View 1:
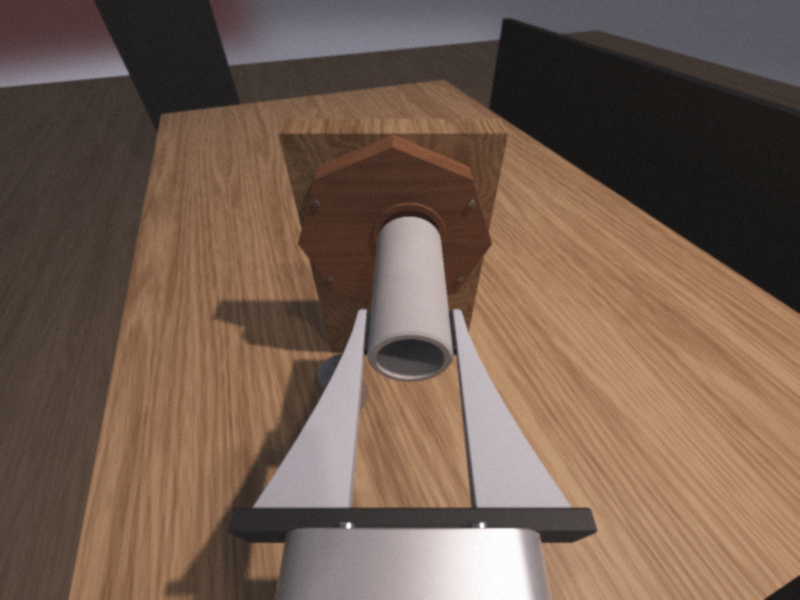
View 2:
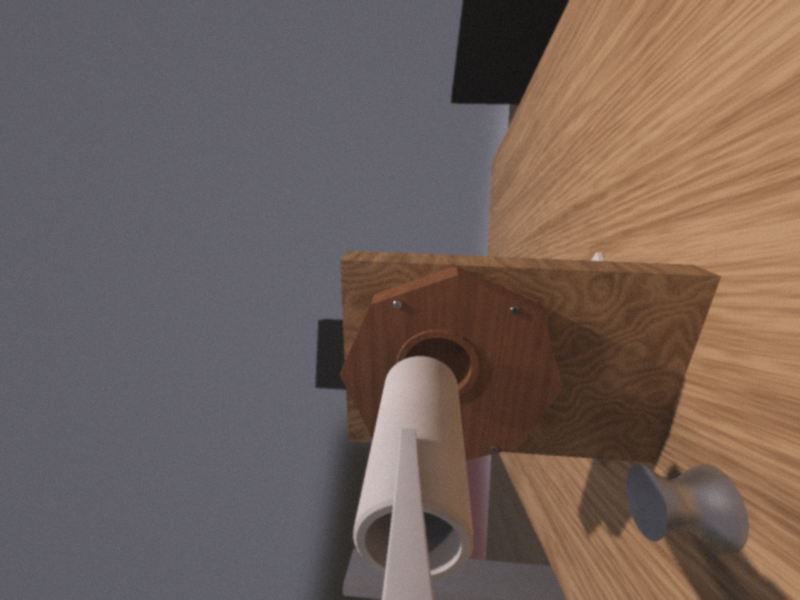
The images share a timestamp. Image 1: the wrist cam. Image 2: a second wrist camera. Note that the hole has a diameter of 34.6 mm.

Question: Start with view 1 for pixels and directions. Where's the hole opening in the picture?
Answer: (409, 236)

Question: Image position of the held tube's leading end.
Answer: (408, 244)

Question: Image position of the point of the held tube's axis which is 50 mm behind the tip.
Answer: (409, 314)

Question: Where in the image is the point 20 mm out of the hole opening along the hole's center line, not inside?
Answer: (409, 258)

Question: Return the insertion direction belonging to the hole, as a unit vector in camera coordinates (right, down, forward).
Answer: [0.00, -0.72, 0.69]

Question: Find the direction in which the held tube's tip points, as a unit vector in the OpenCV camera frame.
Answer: [0.00, -0.72, 0.69]

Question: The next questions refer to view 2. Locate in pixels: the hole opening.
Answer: (437, 367)

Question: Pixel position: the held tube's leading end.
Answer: (421, 388)

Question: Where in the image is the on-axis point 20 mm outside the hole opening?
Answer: (437, 391)

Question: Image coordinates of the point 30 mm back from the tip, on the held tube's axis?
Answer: (418, 433)

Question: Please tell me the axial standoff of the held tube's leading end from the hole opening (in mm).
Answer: 17.7 mm

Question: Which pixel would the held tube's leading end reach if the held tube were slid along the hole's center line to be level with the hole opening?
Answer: (422, 367)

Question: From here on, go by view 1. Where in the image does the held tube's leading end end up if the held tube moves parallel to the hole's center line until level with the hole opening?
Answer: (408, 224)

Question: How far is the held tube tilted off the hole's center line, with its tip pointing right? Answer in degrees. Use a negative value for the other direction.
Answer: 0

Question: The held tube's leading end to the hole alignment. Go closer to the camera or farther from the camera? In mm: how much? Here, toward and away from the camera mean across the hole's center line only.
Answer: farther, 7.7 mm

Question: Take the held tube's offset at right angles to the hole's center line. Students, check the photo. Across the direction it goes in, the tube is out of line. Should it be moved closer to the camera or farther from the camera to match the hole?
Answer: Farther
